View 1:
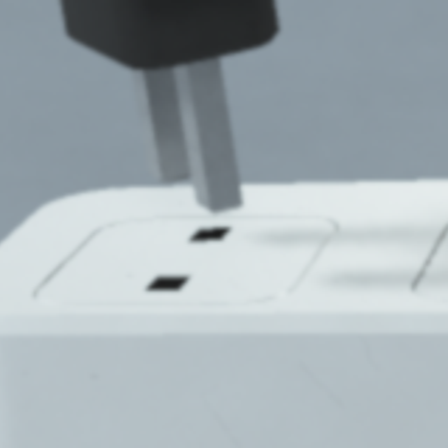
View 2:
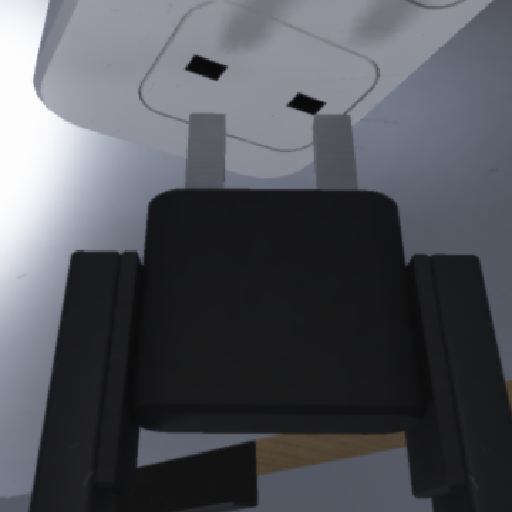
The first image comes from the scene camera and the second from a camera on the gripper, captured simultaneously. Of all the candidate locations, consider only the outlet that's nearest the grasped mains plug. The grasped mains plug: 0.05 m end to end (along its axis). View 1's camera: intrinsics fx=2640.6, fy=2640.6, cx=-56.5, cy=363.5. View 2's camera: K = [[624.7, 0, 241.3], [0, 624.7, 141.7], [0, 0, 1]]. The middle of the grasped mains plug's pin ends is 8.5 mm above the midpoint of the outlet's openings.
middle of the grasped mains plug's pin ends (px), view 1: (195, 192)
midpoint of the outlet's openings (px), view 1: (189, 258)
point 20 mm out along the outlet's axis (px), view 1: (176, 98)
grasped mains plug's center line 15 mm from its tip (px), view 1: (174, 71)
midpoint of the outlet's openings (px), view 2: (258, 86)
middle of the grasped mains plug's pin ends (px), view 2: (269, 118)
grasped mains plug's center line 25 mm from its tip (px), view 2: (272, 249)
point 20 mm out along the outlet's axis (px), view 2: (264, 175)
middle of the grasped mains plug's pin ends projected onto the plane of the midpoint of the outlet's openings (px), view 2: (266, 83)
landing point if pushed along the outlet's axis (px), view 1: (200, 260)
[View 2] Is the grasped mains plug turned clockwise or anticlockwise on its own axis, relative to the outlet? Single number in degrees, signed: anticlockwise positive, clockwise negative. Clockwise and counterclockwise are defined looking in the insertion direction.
29
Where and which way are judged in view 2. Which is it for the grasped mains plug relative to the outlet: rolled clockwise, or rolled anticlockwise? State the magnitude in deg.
29 deg anticlockwise
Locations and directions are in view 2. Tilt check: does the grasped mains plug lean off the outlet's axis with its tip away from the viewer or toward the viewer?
toward
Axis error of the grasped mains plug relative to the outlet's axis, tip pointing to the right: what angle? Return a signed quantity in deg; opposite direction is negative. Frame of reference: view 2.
3
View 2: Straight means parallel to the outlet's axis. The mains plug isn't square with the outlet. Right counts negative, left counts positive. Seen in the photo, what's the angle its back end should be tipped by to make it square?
-3°
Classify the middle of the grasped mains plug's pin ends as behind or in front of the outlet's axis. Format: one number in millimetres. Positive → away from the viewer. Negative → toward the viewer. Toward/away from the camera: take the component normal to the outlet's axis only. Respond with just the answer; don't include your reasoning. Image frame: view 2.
-0.8
